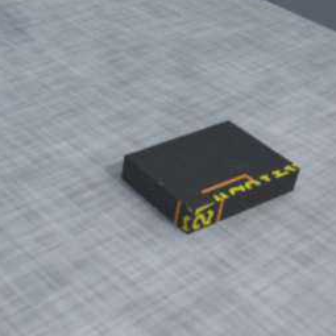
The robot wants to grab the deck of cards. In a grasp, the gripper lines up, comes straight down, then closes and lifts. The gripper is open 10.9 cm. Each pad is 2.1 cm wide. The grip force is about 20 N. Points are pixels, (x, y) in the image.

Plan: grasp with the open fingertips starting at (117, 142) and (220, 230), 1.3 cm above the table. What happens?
It's held firmly, and lifts cleanly.
